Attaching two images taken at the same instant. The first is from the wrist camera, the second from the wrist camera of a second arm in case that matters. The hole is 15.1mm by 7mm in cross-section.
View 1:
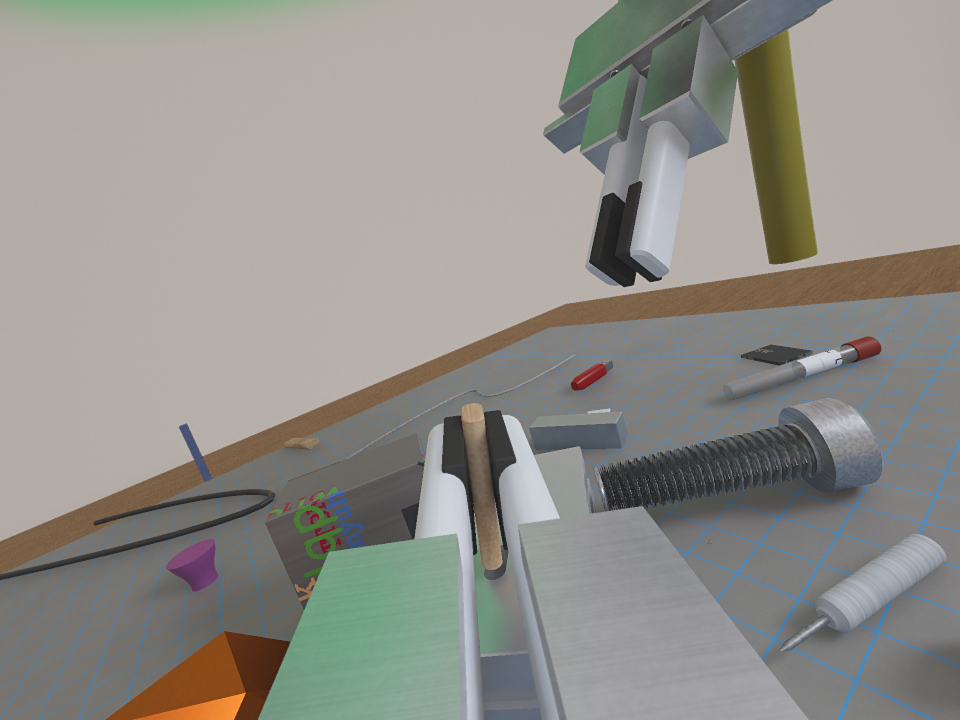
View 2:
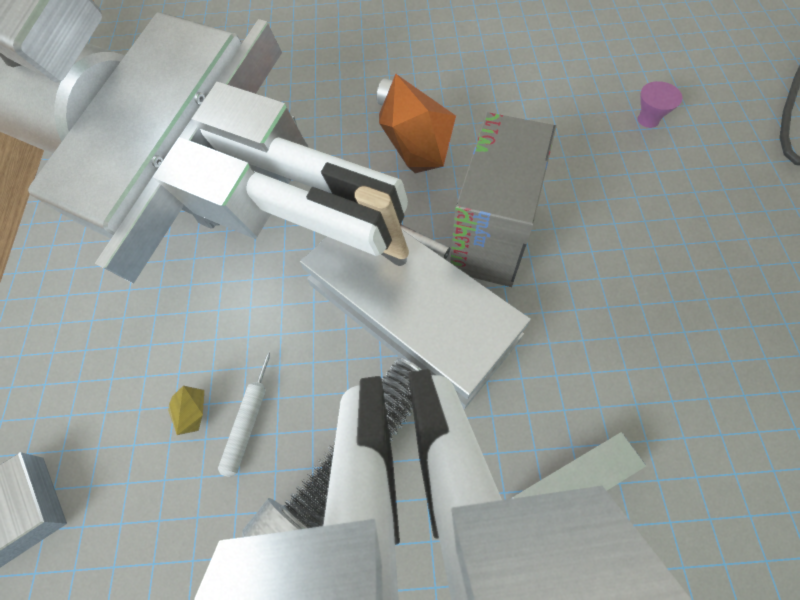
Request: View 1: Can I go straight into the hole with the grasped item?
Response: No. Swing the grasped item's tail end 10° left and 4° farther from the camera, pivoting on its tip. Twist it 14° clockwise, as seen from its tail end. Shift the grasped item 1 mm right and 1 mm closer to the camera. Then guide it straight in.
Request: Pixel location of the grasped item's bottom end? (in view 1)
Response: [490, 553]
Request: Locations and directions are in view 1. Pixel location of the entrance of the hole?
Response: [496, 561]
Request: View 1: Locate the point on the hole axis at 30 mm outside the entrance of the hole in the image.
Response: [468, 477]
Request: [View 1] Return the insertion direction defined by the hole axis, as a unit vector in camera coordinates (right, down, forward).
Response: [0.30, 0.94, 0.18]
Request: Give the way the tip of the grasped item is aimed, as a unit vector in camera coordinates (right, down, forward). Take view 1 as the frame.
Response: [0.12, 0.97, 0.22]
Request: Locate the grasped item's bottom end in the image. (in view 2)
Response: [394, 249]
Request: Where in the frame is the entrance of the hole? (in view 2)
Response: [393, 254]
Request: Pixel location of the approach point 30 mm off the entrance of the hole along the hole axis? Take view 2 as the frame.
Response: [389, 216]
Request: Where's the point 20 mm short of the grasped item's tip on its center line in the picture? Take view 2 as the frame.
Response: [386, 230]
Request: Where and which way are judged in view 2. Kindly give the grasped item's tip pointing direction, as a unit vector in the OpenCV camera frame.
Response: [0.16, 0.32, 0.93]
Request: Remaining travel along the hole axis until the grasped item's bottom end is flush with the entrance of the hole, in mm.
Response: 3 mm
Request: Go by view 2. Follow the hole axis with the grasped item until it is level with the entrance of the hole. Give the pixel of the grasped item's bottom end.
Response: [394, 253]
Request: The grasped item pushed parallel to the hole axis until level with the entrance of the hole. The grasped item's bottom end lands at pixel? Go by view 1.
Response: [493, 561]
